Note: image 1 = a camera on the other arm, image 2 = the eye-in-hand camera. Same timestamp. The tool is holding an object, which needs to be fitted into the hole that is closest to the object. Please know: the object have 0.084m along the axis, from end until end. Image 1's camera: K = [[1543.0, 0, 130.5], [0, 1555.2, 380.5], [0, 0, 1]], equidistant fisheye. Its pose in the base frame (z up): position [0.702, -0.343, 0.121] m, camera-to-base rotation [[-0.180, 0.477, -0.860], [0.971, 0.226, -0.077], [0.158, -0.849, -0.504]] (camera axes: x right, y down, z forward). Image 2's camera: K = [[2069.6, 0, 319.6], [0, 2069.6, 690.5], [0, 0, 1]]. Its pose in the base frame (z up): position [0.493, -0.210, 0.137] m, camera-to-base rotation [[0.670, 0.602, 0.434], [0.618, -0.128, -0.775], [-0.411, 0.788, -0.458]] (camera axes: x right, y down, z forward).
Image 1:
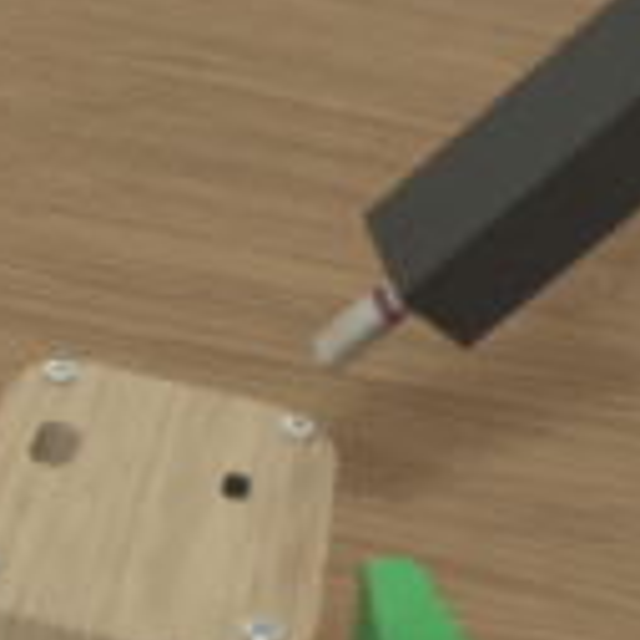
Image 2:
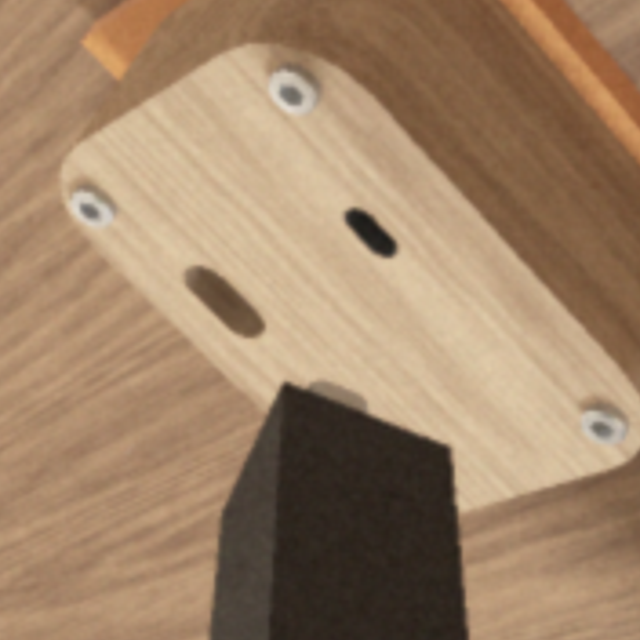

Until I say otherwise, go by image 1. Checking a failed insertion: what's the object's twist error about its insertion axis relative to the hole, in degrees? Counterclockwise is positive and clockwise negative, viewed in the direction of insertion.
25°

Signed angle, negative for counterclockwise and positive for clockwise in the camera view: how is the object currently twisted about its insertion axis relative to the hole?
-25°

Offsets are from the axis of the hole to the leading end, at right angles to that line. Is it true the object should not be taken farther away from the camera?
No

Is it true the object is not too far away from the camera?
Yes

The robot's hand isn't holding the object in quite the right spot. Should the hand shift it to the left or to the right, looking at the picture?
It should shift it to the left.

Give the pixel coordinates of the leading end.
(324, 357)

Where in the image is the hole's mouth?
(236, 486)

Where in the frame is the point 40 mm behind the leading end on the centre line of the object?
(605, 122)

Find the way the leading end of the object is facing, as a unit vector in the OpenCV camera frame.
[-0.68, 0.59, 0.44]

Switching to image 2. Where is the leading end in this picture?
(336, 400)

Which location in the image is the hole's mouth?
(370, 233)

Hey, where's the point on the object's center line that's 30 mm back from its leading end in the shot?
(334, 598)

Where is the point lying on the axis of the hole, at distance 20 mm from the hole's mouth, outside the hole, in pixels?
(274, 399)

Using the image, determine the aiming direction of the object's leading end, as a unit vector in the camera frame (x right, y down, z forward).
[0.01, -0.57, 0.82]

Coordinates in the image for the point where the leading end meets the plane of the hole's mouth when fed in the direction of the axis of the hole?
(433, 228)

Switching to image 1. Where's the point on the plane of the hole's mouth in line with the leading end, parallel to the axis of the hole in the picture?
(285, 508)
